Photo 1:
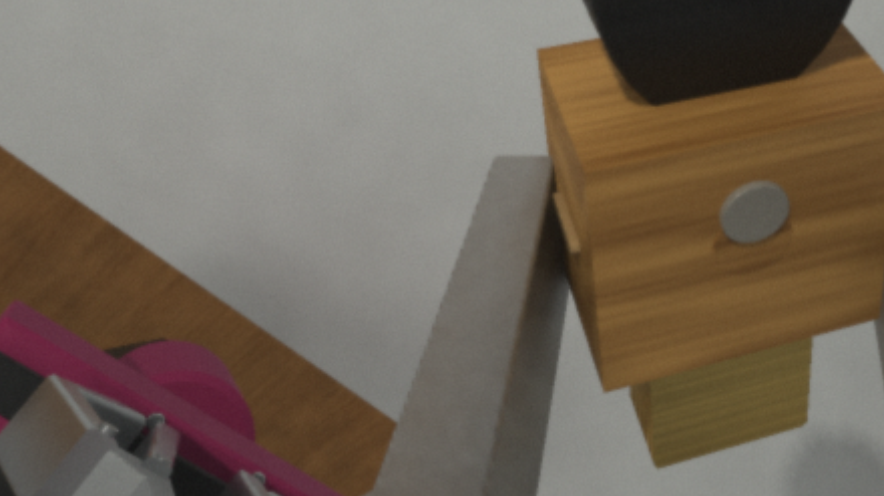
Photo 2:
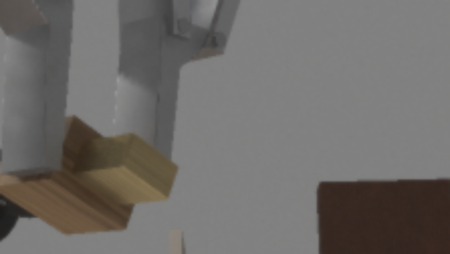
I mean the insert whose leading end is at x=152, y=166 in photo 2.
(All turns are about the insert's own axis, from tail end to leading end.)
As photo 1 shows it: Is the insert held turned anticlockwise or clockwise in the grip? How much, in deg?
anticlockwise, 19°
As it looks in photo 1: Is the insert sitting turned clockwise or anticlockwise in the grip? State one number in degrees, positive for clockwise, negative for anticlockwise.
-19
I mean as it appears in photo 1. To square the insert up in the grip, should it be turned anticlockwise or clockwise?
clockwise
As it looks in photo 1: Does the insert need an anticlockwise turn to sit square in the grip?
no
